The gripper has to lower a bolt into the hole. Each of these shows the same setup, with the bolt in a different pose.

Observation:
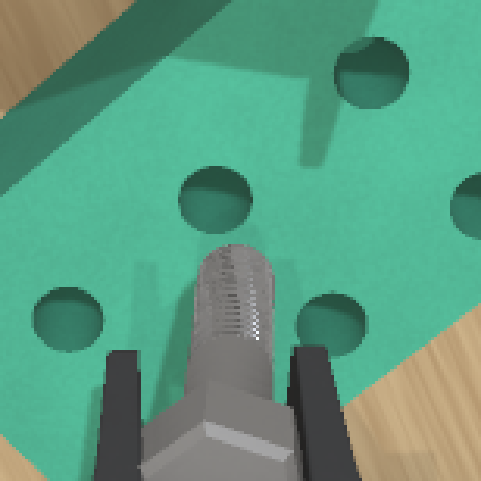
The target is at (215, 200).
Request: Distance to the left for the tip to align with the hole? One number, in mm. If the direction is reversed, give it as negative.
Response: 1.3
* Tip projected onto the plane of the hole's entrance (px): (225, 192)

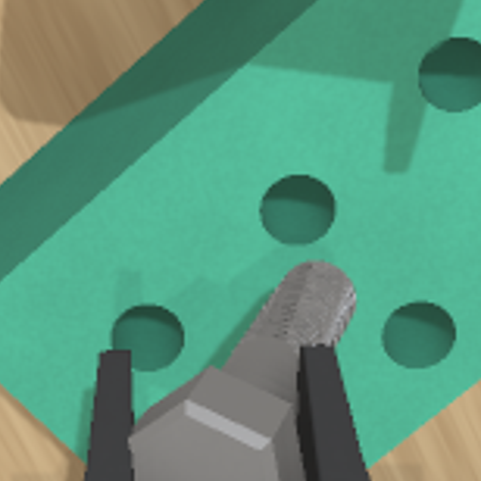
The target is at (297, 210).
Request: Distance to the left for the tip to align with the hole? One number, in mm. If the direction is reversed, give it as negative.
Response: -0.4
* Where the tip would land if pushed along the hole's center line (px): (297, 221)

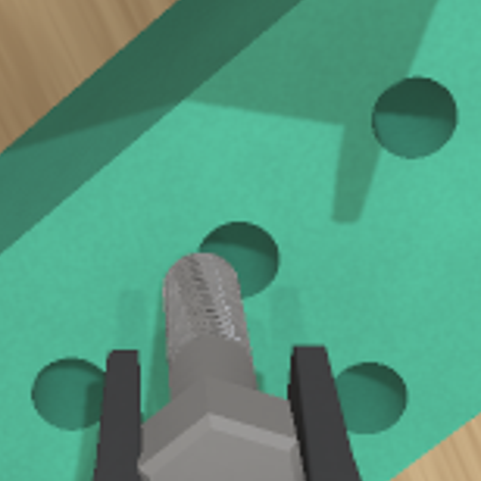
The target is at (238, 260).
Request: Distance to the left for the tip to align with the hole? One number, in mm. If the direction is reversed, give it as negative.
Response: -4.2
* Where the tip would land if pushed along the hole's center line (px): (199, 273)

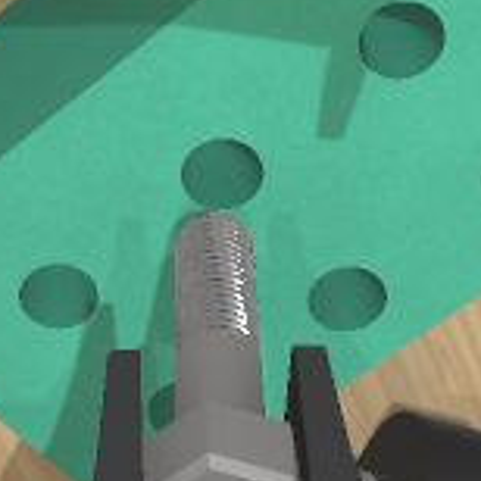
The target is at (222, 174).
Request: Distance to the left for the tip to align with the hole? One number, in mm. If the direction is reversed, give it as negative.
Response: -1.6
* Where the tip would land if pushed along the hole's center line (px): (210, 202)

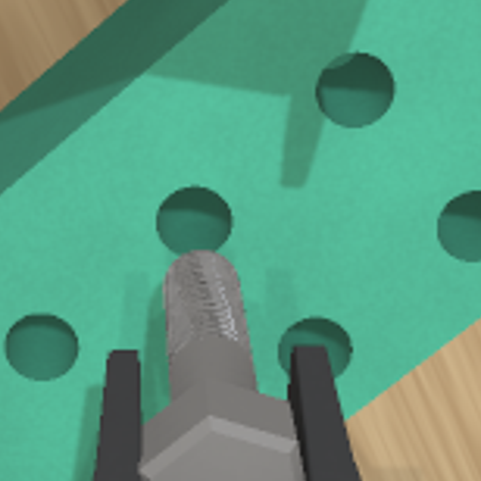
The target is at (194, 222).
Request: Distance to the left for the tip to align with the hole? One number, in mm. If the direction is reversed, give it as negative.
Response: 0.0
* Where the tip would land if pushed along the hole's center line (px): (194, 222)

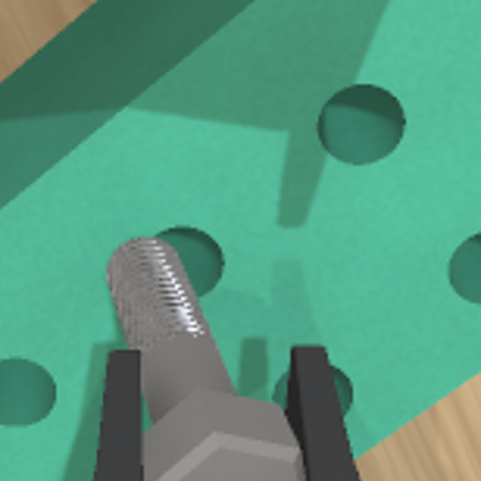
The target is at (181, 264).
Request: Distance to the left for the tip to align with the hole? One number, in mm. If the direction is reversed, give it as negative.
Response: -4.0
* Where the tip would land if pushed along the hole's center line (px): (143, 263)

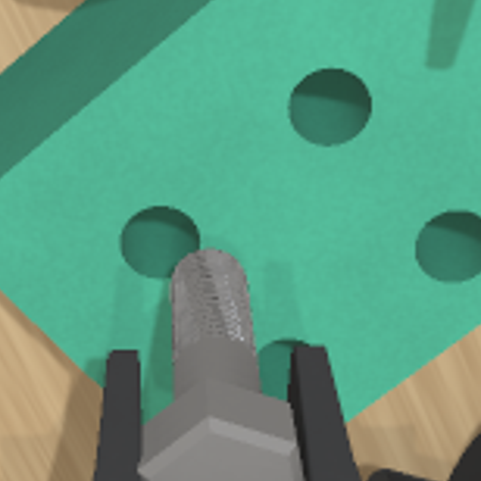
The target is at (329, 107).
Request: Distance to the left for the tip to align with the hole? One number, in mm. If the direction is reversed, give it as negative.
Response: -16.0
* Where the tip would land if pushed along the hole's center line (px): (204, 245)

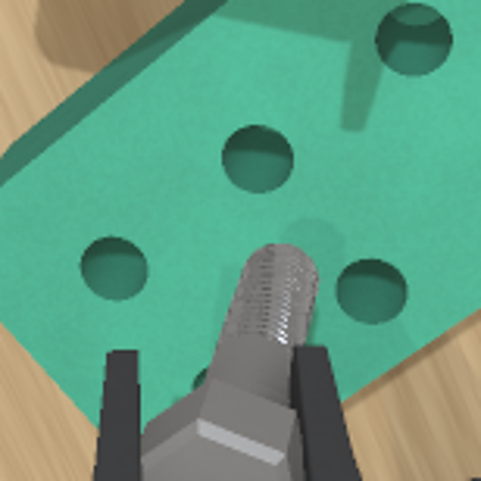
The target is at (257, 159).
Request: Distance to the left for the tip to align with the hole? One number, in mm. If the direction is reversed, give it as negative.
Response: 6.0
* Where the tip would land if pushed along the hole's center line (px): (303, 180)
